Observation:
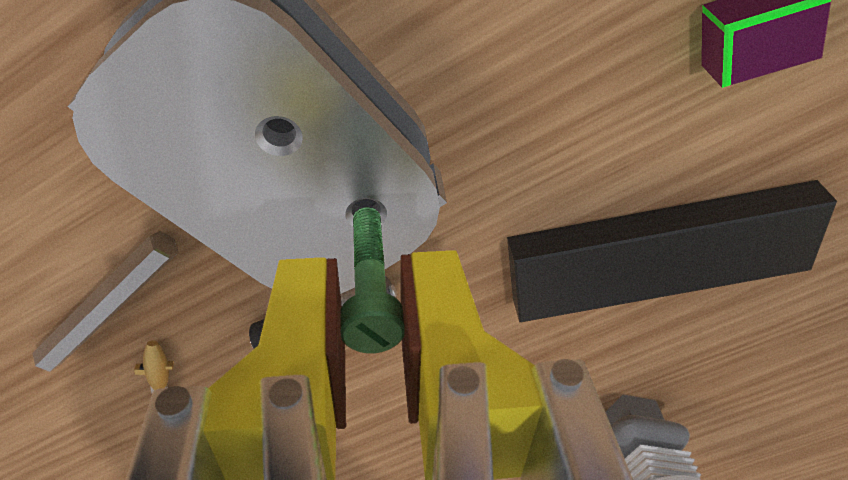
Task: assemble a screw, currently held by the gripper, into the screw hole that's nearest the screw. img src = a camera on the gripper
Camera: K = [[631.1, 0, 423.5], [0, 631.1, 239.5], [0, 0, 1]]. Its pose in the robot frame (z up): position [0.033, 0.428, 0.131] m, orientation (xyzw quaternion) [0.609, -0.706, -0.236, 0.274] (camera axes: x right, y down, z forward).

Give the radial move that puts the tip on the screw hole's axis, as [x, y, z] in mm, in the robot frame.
[-1.4, 0.3, 0.0]

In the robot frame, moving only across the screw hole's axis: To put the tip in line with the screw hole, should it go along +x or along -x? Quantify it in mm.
1.4 mm -x

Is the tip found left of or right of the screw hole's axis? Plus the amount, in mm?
0.1 mm right

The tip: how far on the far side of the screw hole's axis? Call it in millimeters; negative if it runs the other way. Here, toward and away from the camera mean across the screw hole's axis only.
-1.4

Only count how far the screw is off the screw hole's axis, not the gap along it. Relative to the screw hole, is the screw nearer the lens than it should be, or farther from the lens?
Nearer

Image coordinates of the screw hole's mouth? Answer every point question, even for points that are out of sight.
(366, 214)

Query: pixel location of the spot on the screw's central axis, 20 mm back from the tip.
(370, 285)

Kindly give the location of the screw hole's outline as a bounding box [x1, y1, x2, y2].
[351, 202, 380, 225]

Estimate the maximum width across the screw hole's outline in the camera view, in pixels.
29

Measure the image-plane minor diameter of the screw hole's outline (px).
23

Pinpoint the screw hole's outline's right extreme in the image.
(380, 213)

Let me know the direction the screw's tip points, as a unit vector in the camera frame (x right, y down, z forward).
[-0.10, -0.67, 0.74]

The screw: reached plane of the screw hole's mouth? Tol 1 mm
no

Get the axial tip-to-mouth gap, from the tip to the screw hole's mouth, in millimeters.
2.8

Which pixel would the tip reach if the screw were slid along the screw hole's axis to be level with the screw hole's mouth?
(366, 209)
